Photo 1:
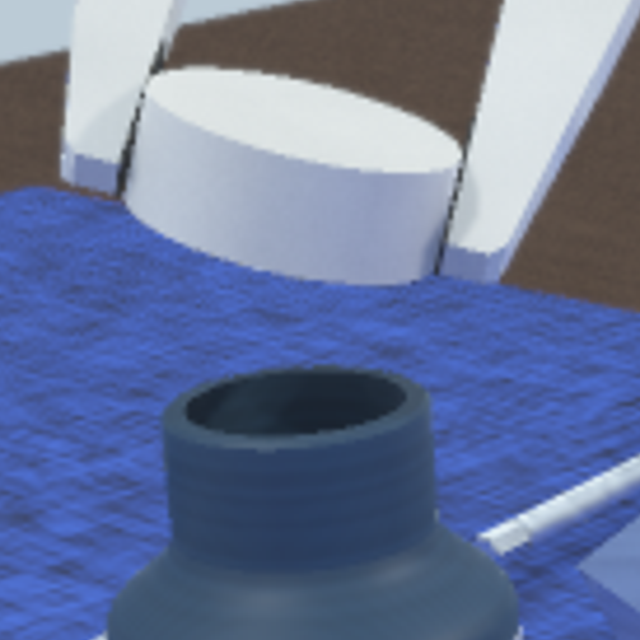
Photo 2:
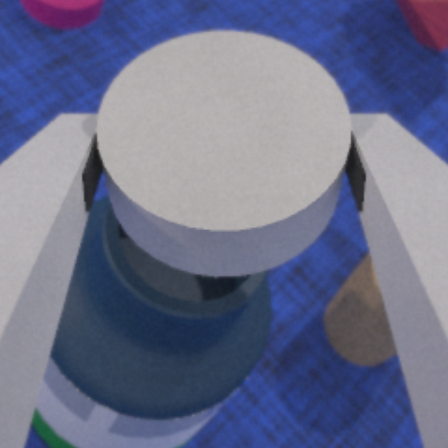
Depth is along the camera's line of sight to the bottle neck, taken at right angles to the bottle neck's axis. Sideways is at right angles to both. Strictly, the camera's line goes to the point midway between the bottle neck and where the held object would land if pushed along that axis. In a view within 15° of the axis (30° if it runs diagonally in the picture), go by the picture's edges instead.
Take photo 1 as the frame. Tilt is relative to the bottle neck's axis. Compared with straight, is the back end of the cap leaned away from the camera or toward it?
Toward the camera

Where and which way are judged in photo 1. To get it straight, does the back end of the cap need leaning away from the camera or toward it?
Away from the camera

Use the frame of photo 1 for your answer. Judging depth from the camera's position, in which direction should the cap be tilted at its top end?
Away from the camera's position

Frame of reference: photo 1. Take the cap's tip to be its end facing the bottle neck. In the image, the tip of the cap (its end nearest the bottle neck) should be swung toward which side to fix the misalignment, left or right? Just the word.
right

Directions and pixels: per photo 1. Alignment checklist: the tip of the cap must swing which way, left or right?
right
